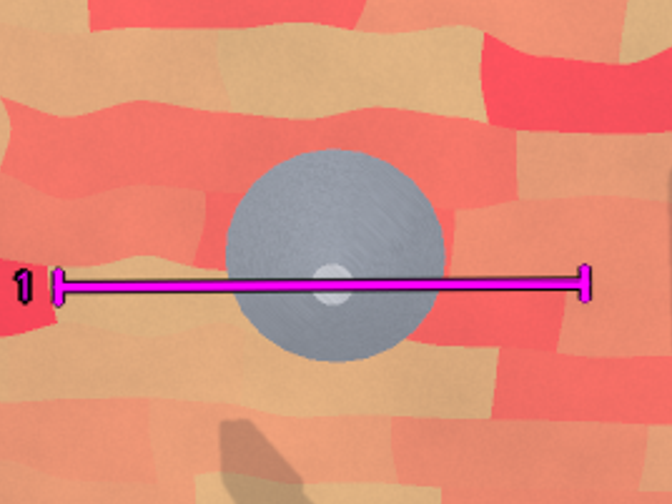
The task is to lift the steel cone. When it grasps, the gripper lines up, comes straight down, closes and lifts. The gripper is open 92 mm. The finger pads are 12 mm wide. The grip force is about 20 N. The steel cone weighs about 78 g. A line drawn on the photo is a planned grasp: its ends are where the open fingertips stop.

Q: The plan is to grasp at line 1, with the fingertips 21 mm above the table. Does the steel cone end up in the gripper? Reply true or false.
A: false
